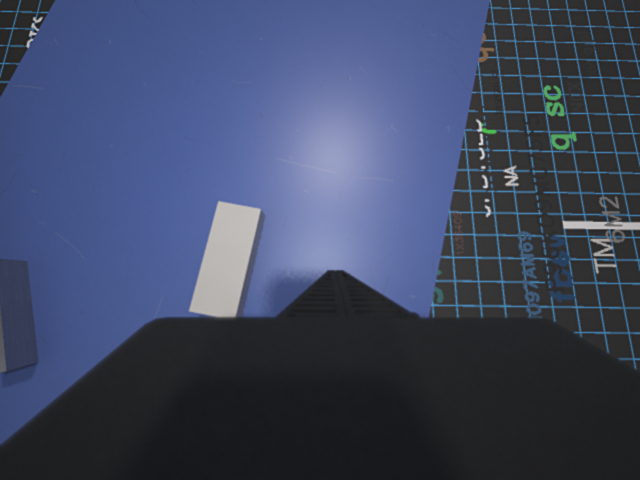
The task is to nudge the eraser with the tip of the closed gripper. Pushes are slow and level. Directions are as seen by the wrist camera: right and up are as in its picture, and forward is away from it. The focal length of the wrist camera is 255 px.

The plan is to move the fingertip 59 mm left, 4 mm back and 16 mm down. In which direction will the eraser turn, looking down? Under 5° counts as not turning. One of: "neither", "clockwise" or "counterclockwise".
clockwise

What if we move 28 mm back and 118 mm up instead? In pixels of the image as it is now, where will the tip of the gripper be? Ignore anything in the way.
(339, 10)

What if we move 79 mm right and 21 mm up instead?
(484, 240)

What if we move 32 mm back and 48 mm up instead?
(340, 174)

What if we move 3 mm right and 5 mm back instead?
(341, 281)
